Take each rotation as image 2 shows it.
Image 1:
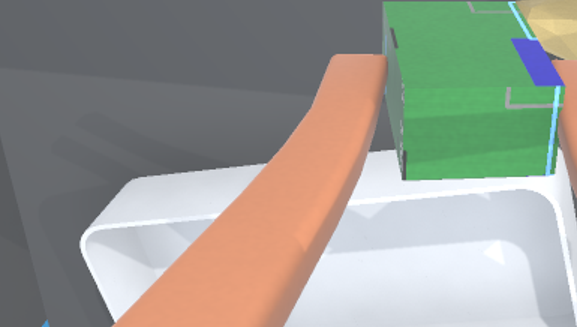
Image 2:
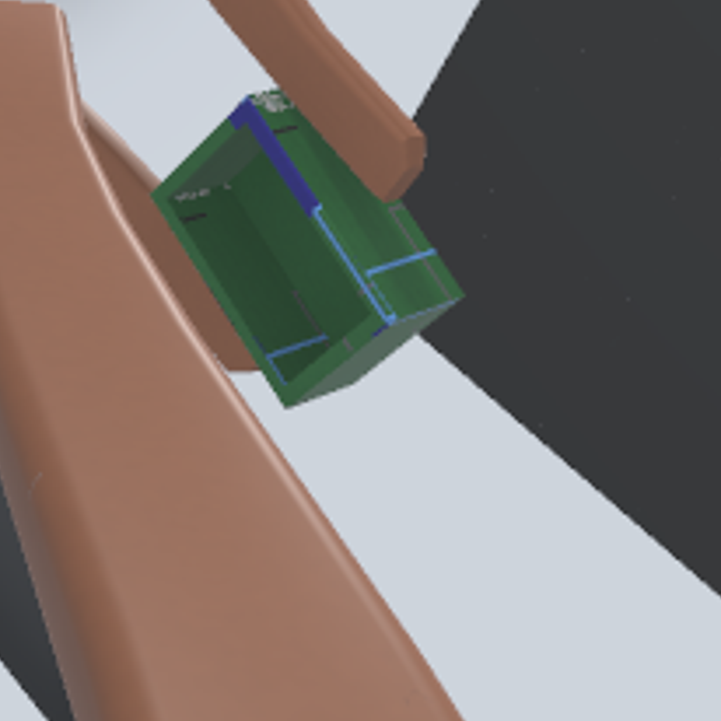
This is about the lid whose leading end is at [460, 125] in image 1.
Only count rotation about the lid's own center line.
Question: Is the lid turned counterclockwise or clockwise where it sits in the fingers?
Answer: Clockwise
